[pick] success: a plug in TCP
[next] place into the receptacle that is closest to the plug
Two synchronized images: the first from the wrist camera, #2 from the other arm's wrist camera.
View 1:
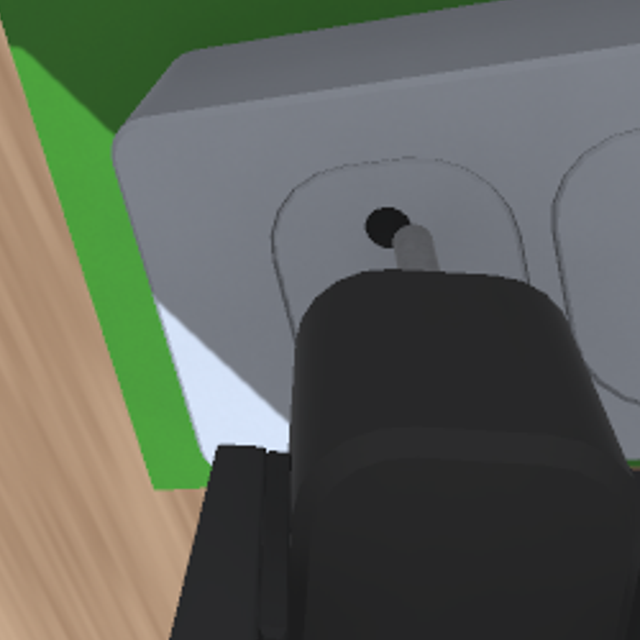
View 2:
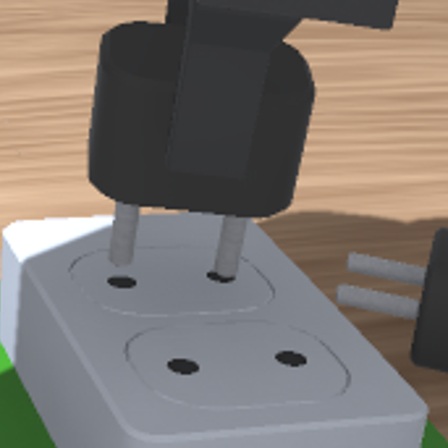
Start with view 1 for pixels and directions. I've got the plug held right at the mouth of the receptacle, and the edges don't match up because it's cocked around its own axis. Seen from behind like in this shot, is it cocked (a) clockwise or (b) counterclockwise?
a
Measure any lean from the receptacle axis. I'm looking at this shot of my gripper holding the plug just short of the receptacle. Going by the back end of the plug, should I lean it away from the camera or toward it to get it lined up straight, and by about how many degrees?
Away from the camera, 2.5°
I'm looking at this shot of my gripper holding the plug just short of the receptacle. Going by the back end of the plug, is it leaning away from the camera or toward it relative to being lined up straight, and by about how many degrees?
Toward the camera, 2.5°
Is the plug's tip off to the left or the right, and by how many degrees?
The left, 9.2°
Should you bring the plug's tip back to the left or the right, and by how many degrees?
The right, 9.2°
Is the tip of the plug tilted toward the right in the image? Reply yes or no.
no
